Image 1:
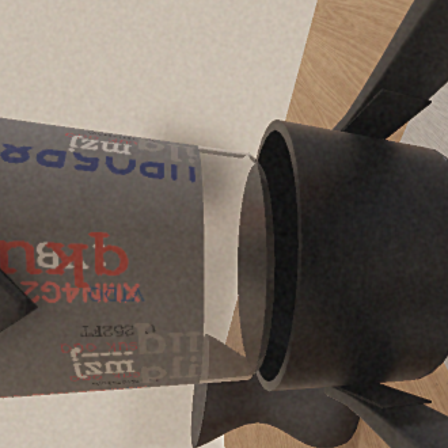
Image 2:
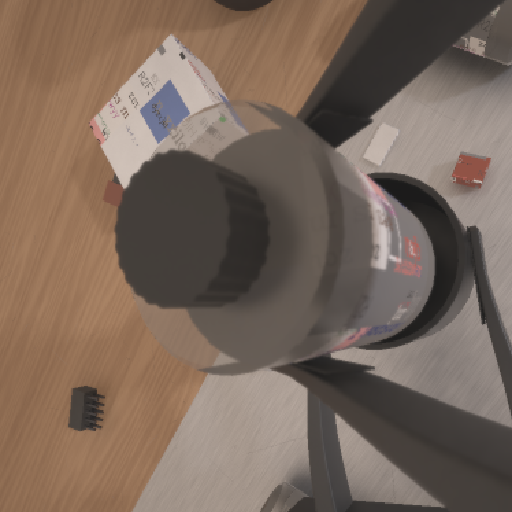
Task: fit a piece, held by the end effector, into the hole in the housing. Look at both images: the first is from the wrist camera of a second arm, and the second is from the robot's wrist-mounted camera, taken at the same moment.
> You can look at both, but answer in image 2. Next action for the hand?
Shift the piece 4 mm toward the top of the picture. Then guide it straight in.
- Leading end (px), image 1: (251, 269)
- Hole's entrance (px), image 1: (265, 259)
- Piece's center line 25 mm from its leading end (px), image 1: (141, 266)
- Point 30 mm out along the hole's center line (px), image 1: (138, 253)
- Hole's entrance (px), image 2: (370, 262)
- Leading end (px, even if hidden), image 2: (361, 270)
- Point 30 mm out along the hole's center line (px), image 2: (342, 253)
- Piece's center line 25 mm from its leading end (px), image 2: (335, 265)
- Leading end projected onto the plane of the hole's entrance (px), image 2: (364, 271)
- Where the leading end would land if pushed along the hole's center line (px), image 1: (267, 270)
